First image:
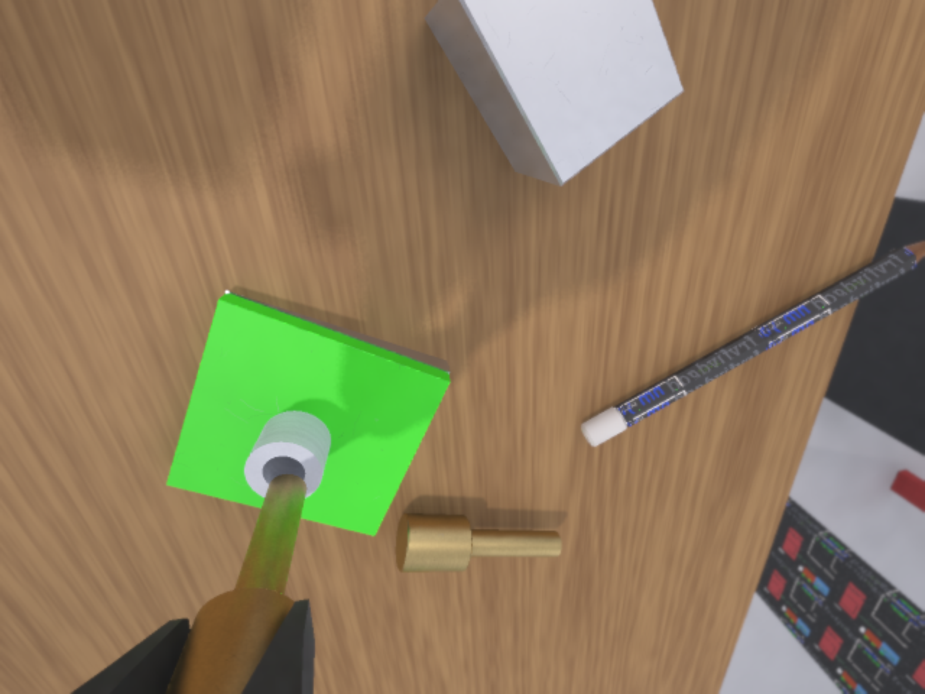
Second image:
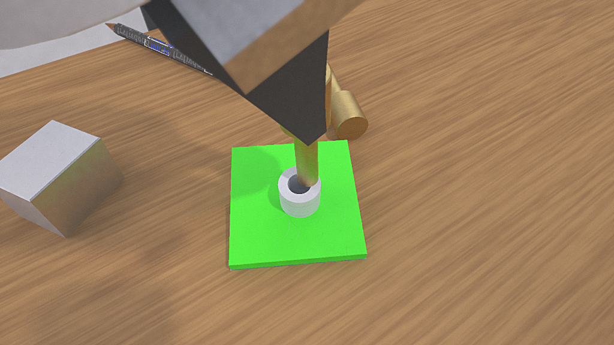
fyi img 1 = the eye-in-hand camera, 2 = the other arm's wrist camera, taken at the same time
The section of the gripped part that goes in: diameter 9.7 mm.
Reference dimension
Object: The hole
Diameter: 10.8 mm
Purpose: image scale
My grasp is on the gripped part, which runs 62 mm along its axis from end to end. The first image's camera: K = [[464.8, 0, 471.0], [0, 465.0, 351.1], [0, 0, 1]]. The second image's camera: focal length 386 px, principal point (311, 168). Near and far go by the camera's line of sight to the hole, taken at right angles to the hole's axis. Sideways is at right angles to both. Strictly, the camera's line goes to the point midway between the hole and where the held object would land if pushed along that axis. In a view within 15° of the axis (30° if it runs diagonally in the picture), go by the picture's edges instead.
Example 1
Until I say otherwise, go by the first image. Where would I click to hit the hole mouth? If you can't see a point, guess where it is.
(283, 473)
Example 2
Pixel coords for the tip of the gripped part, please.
(287, 488)
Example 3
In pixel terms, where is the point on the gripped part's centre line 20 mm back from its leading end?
(272, 546)
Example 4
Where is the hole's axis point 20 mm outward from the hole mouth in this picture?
(262, 529)
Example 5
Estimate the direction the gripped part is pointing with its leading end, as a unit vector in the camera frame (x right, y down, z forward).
[-0.18, -0.39, 0.90]
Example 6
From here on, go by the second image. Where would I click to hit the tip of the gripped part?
(307, 177)
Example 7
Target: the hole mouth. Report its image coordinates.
(299, 183)
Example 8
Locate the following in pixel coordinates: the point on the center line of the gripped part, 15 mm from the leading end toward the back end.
(306, 158)
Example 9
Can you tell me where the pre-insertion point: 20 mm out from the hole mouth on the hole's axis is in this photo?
(298, 159)
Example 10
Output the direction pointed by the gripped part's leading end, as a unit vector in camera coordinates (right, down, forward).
[0.02, 0.58, 0.82]
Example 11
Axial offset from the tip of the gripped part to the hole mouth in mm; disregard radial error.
0.7 mm
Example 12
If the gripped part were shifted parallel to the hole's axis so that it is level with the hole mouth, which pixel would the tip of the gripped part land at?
(307, 178)
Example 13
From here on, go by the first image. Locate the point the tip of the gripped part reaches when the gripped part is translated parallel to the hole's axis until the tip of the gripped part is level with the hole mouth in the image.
(288, 487)
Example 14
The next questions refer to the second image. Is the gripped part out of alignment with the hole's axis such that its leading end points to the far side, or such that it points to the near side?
near side
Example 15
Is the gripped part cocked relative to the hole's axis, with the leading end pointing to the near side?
yes
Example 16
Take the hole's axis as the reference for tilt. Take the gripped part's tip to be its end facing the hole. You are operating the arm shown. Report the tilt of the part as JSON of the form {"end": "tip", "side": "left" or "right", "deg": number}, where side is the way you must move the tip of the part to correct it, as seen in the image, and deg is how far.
{"end": "tip", "side": "left", "deg": 2}
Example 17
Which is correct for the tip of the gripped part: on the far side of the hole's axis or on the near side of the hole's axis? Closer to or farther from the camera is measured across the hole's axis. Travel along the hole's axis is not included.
far side
